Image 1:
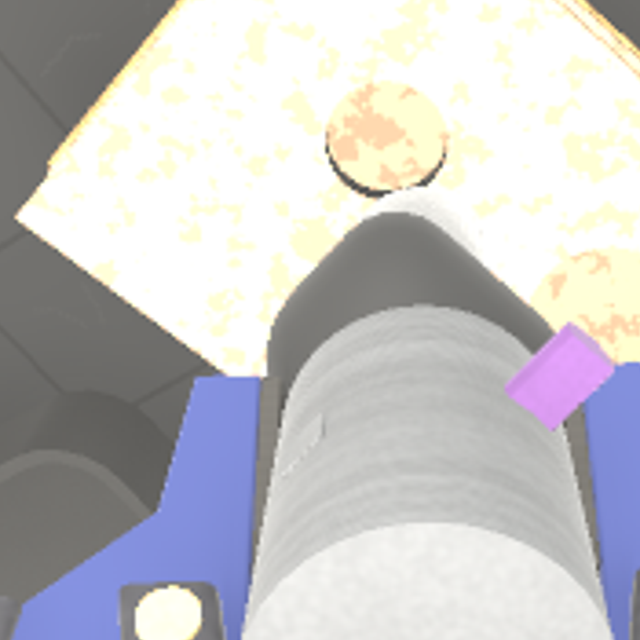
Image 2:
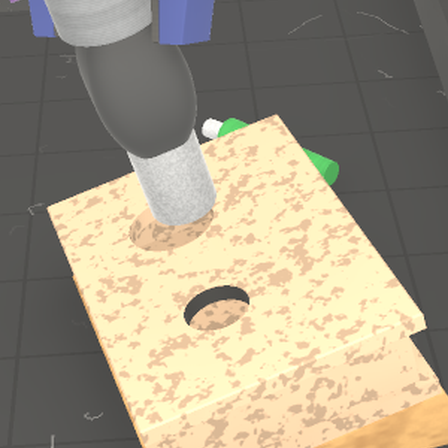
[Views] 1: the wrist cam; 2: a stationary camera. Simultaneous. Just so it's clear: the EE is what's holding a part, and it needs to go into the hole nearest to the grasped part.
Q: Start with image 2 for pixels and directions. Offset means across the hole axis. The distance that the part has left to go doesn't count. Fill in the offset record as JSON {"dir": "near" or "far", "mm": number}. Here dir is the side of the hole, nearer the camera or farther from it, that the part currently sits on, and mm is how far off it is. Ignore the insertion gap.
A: {"dir": "far", "mm": 6.3}
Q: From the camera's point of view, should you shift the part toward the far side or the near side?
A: The near side
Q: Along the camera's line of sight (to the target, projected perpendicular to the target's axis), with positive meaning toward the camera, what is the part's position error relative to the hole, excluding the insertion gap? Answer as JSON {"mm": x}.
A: {"mm": -6.3}
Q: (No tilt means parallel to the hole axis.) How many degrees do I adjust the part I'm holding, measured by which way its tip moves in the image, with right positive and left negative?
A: -2°
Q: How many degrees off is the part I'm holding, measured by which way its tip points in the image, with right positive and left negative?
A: 2°
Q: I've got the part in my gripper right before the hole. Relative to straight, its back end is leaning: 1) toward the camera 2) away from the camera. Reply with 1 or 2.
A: 1
